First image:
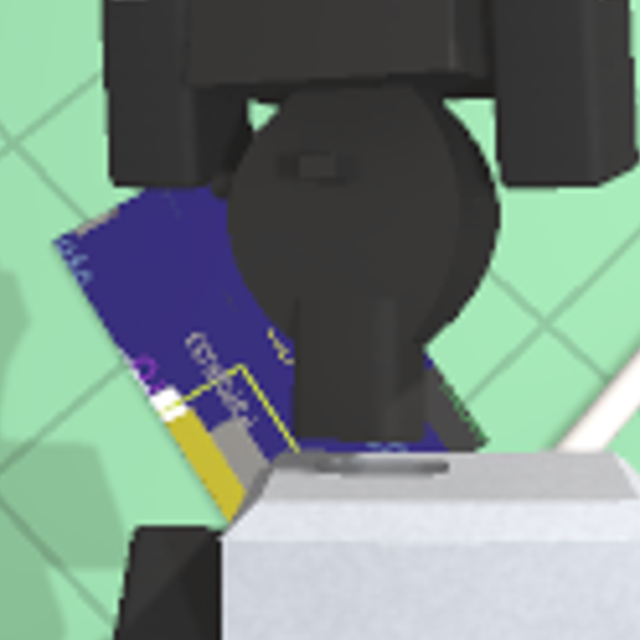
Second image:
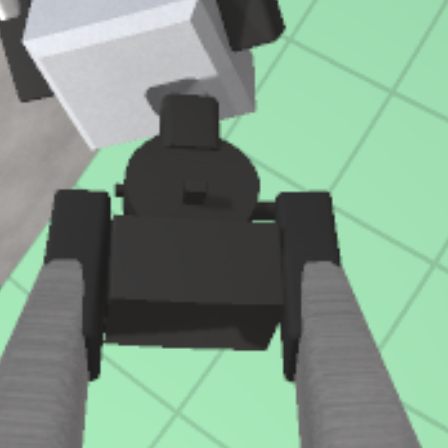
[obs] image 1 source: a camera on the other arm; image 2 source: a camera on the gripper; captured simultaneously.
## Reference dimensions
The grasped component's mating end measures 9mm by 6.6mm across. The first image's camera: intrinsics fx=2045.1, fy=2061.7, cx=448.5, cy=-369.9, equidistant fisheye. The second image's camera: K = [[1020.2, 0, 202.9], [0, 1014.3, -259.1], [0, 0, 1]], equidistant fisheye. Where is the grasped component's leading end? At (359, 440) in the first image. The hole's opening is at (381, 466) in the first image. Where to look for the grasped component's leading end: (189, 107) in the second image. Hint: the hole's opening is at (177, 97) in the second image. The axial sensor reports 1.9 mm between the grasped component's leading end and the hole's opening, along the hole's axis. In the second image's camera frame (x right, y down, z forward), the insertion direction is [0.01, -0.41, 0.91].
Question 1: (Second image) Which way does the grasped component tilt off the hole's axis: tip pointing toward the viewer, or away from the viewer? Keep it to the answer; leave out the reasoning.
toward
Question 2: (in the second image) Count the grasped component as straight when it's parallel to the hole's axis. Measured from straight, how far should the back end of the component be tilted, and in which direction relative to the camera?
6°, toward the camera
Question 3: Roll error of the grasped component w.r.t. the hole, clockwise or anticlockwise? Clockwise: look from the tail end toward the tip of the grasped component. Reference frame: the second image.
clockwise
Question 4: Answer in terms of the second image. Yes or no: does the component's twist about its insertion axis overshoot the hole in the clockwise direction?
Yes
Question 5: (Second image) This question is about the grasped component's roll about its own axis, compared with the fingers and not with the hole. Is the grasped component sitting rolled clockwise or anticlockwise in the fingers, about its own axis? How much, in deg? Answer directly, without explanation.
7° clockwise
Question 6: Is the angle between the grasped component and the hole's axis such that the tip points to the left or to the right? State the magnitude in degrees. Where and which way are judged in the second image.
2° left
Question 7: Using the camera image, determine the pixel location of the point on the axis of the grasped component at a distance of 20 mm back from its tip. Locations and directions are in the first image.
(362, 172)
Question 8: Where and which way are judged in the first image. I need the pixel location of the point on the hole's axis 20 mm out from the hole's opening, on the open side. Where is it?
(381, 197)
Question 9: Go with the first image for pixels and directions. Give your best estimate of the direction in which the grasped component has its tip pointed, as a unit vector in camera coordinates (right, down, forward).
[0.00, 0.94, -0.35]
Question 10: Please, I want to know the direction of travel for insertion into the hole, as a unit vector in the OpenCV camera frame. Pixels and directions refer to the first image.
[0.00, 0.97, -0.24]
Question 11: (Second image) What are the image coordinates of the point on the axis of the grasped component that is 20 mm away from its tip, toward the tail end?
(190, 211)
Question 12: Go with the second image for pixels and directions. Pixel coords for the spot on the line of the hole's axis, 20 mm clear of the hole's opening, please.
(173, 191)
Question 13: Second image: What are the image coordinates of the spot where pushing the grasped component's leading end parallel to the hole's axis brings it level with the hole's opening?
(189, 98)
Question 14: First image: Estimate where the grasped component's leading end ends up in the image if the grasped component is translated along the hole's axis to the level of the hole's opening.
(359, 465)
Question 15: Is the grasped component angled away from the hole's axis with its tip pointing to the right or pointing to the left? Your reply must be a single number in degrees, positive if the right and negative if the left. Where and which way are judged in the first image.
-1
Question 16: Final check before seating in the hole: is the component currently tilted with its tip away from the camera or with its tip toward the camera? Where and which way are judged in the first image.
It is tilted with its tip 7° toward the camera.
